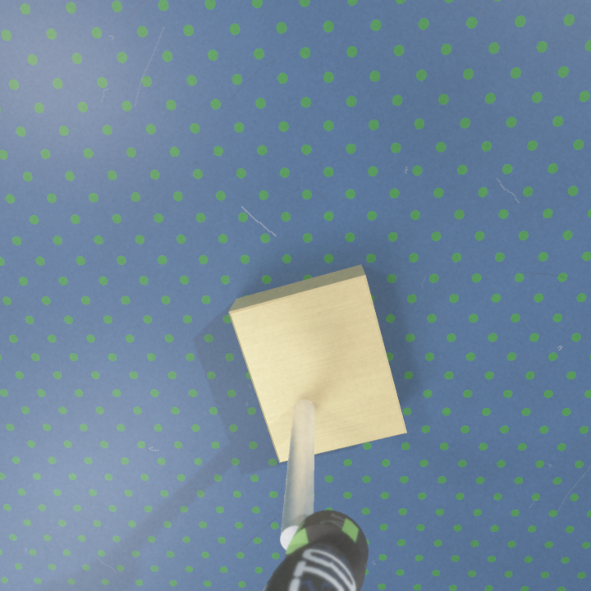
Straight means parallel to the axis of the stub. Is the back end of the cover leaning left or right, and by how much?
Left, 10°
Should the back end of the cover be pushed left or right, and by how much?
Right, 10°
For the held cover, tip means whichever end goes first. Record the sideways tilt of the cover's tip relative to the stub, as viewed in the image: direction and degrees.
Right, 10°
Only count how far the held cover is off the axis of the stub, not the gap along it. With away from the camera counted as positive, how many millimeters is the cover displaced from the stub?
-0.8 mm
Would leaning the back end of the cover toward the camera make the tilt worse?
Yes
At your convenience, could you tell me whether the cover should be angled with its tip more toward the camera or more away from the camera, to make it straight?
Toward
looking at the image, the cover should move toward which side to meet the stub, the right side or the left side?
the left side
